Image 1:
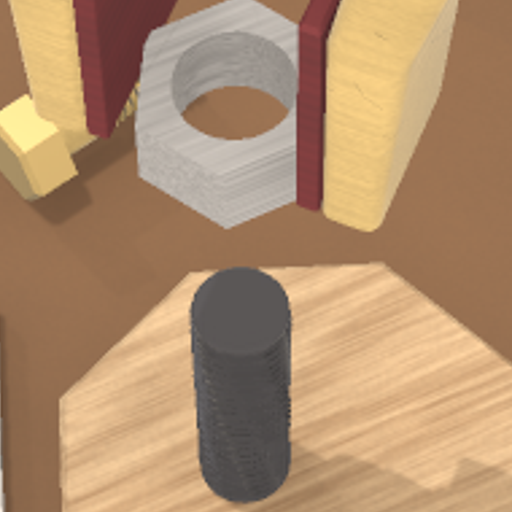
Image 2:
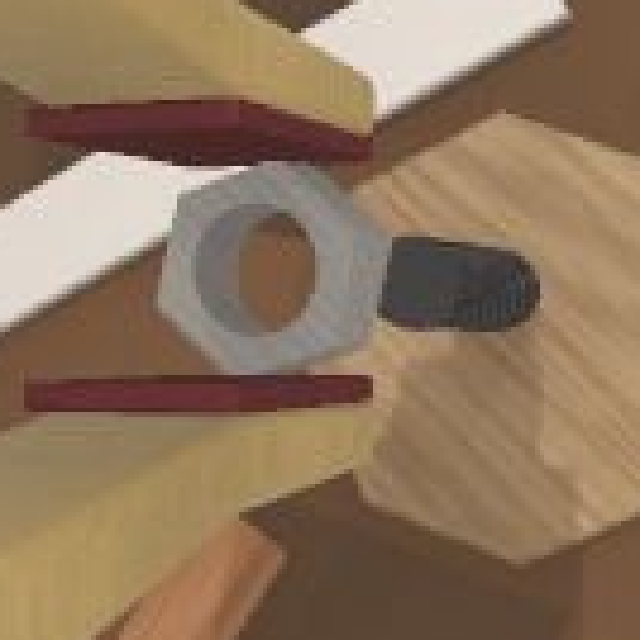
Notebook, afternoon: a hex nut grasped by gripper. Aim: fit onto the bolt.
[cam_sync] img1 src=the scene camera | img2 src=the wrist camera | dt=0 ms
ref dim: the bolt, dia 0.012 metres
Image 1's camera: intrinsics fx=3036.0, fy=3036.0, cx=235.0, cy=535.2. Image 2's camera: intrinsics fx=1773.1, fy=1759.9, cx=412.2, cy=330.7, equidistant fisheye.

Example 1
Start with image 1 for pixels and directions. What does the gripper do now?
It's lined up and straight, so guide it straight on.
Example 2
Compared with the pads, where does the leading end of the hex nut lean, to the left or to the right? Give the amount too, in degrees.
0°
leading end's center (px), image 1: [235, 138]
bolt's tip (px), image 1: [240, 308]
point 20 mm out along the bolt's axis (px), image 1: [238, 222]
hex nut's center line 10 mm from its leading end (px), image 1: [234, 86]
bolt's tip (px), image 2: [410, 282]
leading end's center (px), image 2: [294, 272]
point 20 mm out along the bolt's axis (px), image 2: [353, 277]
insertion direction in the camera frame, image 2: [0.31, 0.00, 0.95]
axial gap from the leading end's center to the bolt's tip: 38 mm
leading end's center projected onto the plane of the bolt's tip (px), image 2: [410, 282]
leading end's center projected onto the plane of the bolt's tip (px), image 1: [240, 309]
